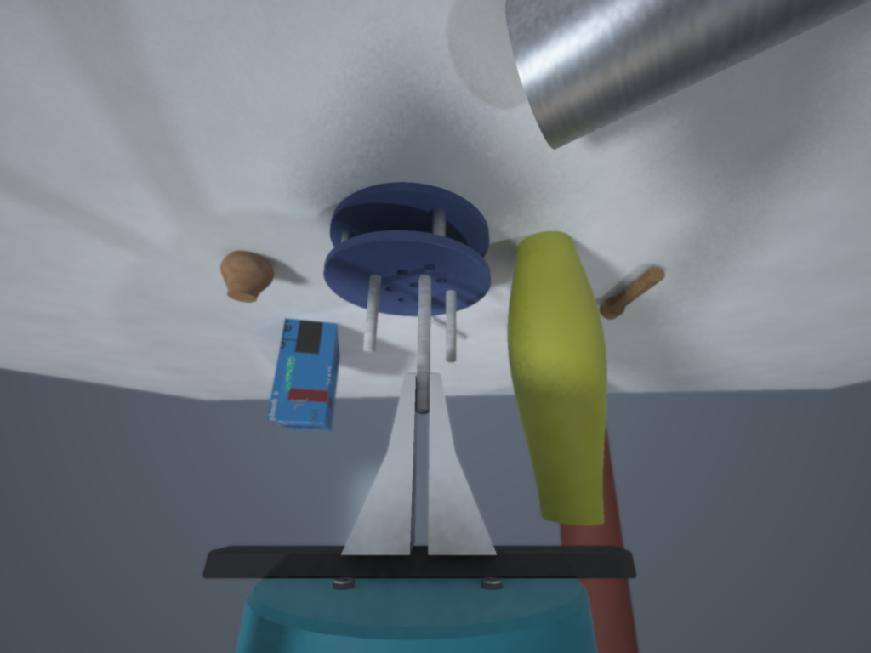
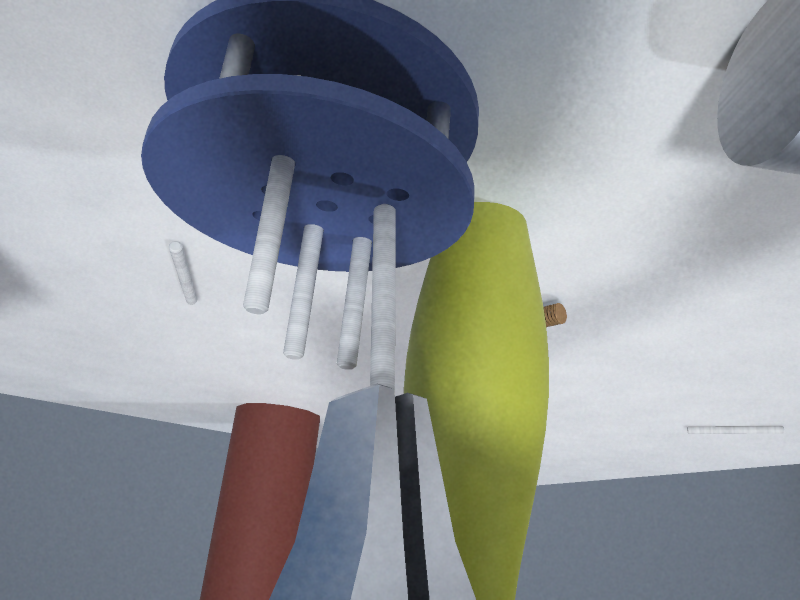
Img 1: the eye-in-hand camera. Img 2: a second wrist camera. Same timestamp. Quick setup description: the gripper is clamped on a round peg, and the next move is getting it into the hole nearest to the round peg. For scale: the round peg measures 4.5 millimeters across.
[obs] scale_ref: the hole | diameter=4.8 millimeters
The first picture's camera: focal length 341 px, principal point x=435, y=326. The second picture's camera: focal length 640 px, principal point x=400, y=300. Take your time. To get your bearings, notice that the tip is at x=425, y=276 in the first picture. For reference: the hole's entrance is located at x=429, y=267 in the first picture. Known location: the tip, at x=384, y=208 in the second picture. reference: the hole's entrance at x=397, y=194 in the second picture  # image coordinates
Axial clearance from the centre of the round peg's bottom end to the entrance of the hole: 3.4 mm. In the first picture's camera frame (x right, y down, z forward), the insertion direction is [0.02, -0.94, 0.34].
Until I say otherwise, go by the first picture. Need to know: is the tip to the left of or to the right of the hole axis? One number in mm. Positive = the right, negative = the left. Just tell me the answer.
-1.7
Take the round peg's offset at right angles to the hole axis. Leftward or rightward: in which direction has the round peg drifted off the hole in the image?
Leftward
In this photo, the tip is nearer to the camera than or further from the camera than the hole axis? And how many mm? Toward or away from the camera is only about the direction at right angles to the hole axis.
Further, 1.6 mm
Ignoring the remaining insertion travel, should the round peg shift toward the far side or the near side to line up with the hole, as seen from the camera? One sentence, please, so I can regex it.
It should shift toward the near side.
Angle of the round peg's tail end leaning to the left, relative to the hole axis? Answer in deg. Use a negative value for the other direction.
-1
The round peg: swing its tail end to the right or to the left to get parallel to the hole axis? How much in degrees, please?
Left, 1°
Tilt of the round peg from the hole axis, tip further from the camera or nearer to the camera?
Further
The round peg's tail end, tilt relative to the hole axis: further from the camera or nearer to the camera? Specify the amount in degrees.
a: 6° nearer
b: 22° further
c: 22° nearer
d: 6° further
a
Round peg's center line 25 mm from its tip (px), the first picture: x=424, y=336
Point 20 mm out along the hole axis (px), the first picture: x=428, y=315
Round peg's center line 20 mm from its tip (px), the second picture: x=383, y=295
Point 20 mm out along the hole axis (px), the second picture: x=388, y=282
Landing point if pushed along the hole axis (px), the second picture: x=386, y=193
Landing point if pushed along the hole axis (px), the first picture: x=425, y=269
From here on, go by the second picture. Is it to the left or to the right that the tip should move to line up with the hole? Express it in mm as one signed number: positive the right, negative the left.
+2.4
